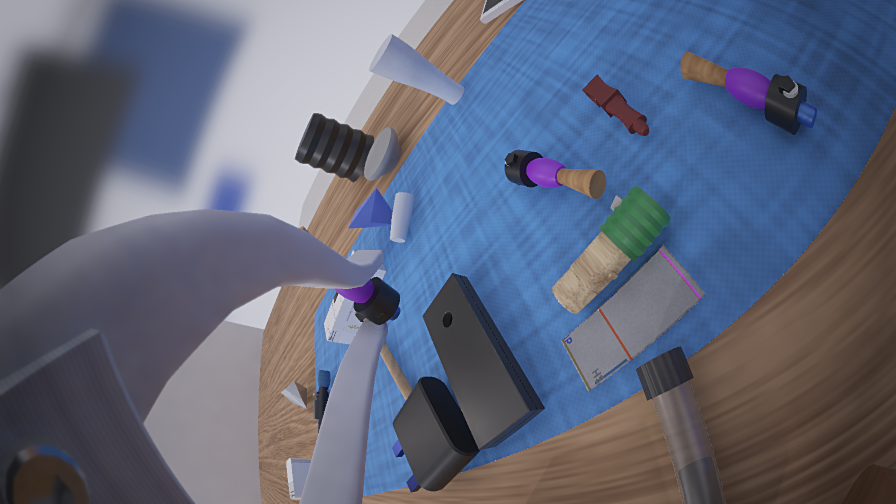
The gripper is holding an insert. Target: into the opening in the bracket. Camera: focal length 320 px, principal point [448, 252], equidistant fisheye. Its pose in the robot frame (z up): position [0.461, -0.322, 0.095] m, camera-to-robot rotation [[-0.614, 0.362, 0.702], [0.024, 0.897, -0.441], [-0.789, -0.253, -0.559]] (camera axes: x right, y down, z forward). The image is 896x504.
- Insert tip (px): [394, 313]
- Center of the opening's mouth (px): [447, 319]
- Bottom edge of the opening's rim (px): [445, 327]
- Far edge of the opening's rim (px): [442, 319]
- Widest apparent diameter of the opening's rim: 16 px
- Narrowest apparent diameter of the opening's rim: 9 px
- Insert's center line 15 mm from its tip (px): [365, 293]
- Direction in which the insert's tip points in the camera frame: [0.61, 0.59, 0.53]
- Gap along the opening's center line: 0.0297 m
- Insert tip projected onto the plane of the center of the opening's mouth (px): [456, 324]
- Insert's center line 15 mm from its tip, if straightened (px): [358, 306]

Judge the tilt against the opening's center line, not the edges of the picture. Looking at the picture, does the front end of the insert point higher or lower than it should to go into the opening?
lower

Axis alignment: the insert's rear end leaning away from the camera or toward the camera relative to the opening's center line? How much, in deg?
Toward, 7°

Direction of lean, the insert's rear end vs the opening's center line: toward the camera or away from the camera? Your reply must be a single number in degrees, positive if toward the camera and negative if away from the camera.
7

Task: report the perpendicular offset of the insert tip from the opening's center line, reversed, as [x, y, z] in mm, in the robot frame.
[6.1, -3.2, 0.0]

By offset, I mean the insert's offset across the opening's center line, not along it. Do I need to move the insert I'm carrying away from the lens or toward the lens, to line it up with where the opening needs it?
I need to move it away from the lens.

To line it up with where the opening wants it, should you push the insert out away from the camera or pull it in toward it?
Push out

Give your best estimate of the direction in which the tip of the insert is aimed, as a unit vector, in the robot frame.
[0.21, 0.31, -0.93]

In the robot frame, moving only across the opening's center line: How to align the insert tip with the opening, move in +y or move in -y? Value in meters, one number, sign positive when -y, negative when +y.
0.0032

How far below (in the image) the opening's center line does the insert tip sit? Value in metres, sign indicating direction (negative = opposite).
0.0013
